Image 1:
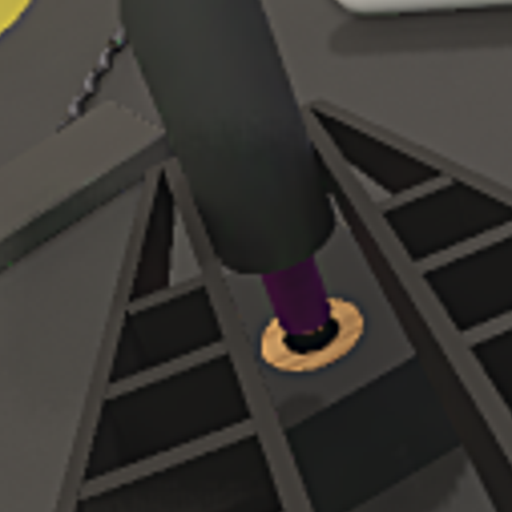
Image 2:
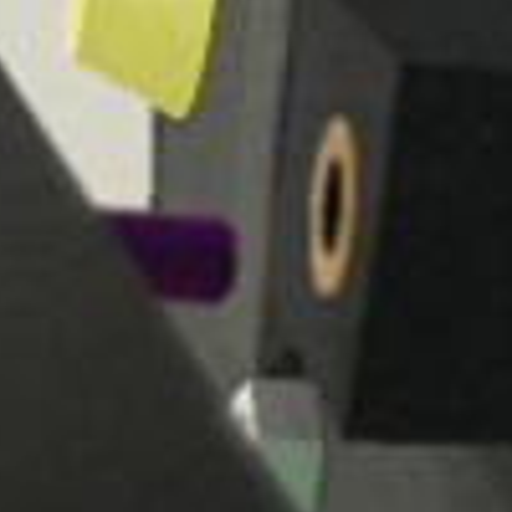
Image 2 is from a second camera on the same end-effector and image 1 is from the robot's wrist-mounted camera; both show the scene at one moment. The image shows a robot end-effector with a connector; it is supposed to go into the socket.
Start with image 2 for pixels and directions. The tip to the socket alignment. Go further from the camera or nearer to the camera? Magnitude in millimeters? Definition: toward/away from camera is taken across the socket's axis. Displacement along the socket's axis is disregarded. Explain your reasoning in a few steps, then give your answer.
Image 2: tip at (232, 261), socket at (332, 206)
Image 1: tip at (307, 321), socket at (311, 334)
Let g be the gap along the axis, d the offset away from image 2's camera, and s the offset downward in image 2
s ≈ 3.7 mm
In image 2 it looks 5.5 mm out along the axis: 0.97 g + 0.22 d = 5.5
In image 1 it looks 0.0 mm across the axis (right is positive): -0.54 d - 0.84 s = 0.0
Solving: g = 7.0 mm, d = -5.8 mm
=> 5.8 mm further
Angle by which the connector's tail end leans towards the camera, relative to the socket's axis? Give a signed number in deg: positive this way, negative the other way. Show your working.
If it were straight, the connector would be seen about 80° from end-on
It's seen about 80° from end-on
Its tail end leans 80 - 80 = 0°
=> 0
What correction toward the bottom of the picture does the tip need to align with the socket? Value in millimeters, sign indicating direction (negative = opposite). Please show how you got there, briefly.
Tip at (232, 261), socket at (332, 206)
Gap along the axis ≈ 7.0 mm
Pushed straight in, it lands at (350, 268)
Its miss has a component of 60.6 px toward the bottom of the picture
Scale that way ≈ 16.53 px/mm
Offset = 60.6 / 16.53 = 3.7 mm
=> -3.7
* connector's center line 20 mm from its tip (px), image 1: (246, 155)
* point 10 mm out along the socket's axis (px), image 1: (285, 260)
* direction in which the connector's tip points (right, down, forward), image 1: [0.39, 0.79, 0.47]
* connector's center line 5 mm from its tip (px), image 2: (146, 256)
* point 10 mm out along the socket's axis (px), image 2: (172, 196)
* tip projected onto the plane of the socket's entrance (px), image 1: (325, 373)
